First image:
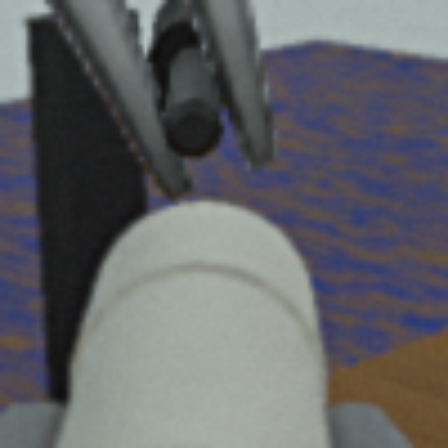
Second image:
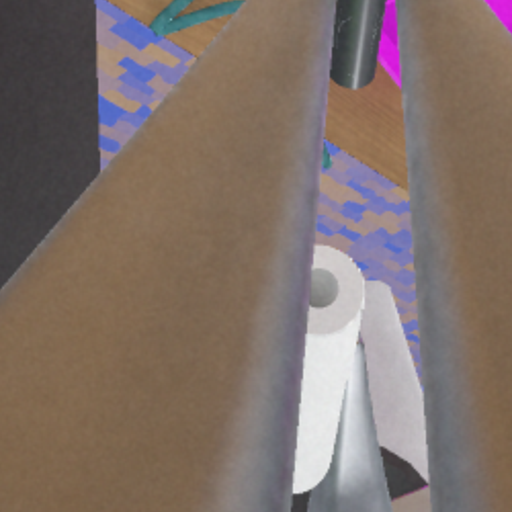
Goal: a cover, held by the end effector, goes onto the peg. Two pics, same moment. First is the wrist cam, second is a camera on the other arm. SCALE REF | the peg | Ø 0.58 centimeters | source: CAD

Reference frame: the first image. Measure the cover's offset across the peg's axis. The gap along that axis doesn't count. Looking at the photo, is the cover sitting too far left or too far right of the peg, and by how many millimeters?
Too far right, 1.0 mm

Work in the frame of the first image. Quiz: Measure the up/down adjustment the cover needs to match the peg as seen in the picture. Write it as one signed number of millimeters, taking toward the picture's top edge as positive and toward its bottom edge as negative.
+3.3 mm

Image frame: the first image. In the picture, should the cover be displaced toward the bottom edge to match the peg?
No
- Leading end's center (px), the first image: (203, 307)
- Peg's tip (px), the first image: (192, 131)
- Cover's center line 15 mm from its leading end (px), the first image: (199, 374)
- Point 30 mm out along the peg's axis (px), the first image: (190, 199)
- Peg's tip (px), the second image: (350, 76)
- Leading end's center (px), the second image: (318, 287)
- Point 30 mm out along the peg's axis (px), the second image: (329, 231)
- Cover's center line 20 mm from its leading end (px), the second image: (308, 362)
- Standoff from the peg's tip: 48.9 mm
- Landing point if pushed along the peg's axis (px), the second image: (350, 55)
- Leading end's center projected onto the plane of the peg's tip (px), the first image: (203, 165)

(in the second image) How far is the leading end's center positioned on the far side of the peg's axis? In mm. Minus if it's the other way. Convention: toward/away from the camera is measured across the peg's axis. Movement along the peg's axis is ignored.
3.4

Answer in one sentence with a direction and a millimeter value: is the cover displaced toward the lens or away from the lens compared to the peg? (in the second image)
It is displaced 3.4 mm away from the lens.

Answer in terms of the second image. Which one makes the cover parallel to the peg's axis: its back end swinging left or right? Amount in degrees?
0°

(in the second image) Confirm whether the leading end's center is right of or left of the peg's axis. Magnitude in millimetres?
0.4 mm left

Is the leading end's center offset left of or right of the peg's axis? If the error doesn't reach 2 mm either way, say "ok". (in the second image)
ok
